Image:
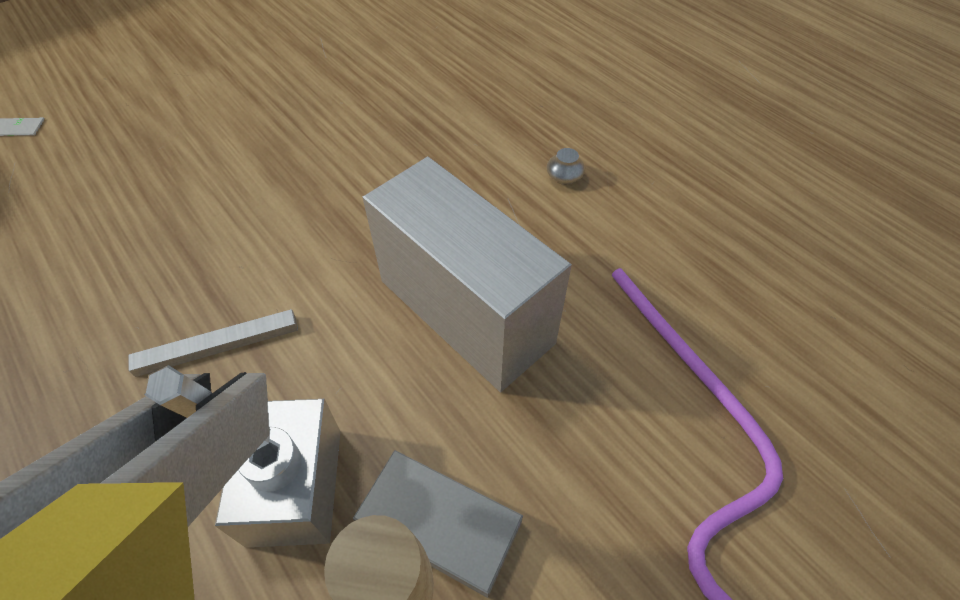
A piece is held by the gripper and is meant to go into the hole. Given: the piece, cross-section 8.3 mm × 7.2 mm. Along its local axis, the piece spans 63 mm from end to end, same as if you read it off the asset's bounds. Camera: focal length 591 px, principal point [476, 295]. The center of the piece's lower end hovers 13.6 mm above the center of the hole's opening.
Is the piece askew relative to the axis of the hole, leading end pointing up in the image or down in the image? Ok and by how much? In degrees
13° up
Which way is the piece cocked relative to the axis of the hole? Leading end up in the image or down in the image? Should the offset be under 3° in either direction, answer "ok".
Up
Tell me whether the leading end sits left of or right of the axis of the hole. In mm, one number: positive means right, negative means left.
+2
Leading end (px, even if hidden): [258, 436]
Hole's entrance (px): [264, 453]
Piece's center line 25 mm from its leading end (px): [229, 420]
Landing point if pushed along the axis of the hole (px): [271, 452]
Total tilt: 13°
